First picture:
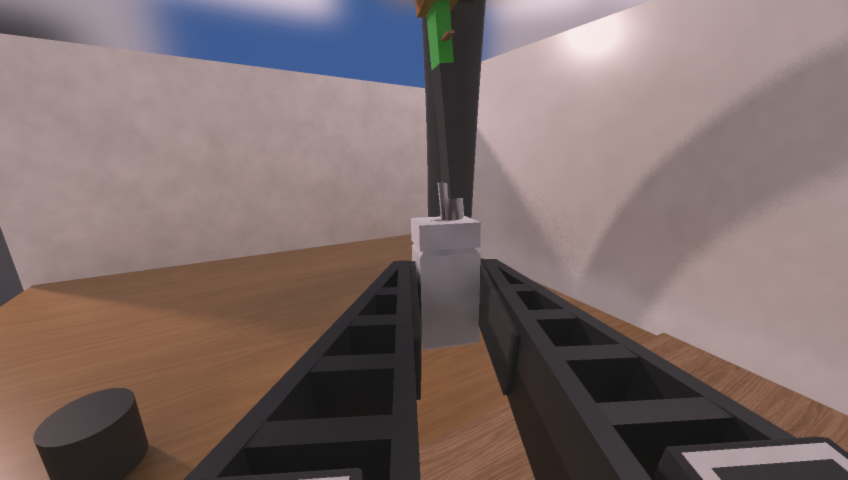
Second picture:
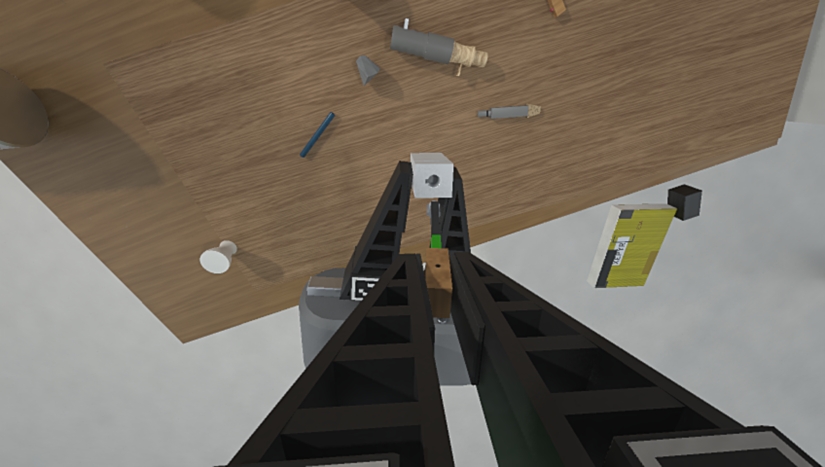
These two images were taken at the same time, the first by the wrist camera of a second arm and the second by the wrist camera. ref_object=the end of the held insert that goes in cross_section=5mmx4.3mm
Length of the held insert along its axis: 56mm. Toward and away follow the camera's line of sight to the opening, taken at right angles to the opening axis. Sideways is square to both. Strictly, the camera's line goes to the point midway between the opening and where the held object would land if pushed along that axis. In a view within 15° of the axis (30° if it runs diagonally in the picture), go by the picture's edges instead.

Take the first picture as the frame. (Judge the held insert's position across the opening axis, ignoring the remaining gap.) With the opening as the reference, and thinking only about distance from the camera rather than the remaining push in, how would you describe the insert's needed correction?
Further from the camera
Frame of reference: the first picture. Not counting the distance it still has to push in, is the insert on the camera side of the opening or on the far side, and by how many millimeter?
On the camera side, 8.9 mm.
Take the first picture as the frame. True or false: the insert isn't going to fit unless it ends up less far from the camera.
False
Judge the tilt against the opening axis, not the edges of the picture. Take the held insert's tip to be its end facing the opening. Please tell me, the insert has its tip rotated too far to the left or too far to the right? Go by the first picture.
Too far to the right.
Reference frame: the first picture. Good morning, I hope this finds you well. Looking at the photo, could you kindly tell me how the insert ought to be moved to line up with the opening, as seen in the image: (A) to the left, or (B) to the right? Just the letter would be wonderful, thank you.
A
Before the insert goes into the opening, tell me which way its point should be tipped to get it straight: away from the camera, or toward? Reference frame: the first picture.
Toward
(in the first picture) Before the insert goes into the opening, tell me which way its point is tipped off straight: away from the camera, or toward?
Away
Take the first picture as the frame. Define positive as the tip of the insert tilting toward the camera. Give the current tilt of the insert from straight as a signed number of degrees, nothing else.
-8.1
